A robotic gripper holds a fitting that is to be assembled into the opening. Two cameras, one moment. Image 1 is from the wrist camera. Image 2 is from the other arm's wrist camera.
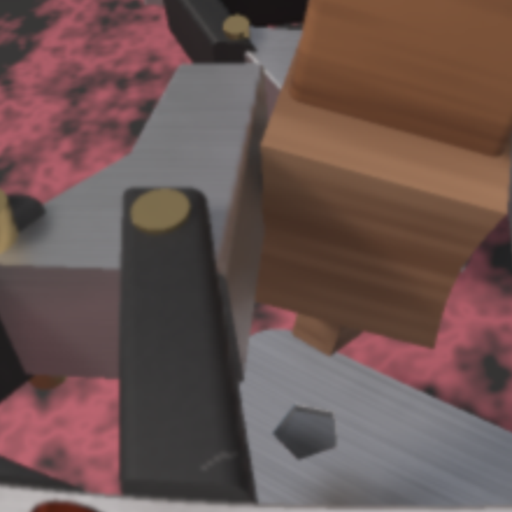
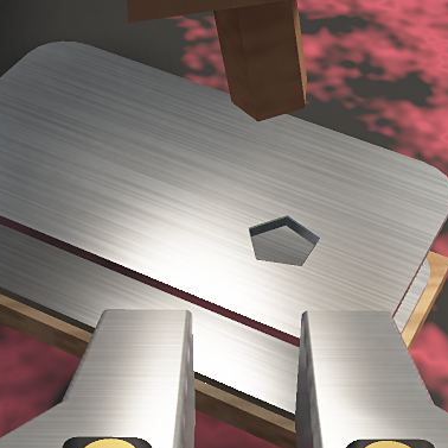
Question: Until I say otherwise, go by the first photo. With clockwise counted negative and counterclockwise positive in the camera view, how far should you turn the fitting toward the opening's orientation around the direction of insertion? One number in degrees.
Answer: -22°
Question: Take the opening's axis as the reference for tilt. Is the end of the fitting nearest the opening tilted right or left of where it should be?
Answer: left
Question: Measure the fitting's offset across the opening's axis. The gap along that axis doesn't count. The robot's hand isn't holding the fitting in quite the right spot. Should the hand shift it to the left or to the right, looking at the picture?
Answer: It should shift it to the left.
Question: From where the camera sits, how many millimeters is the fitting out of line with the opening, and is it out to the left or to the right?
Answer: 4 mm, to the right
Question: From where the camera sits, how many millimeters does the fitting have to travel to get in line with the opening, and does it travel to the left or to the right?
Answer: 4 mm, to the left
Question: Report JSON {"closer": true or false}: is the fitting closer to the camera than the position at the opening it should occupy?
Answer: {"closer": false}
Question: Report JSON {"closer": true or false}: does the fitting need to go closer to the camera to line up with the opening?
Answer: {"closer": true}
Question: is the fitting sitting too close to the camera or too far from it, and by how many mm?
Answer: too far from the camera, 1 mm
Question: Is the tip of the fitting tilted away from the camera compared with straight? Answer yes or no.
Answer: yes
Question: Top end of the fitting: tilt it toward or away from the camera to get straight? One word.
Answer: away
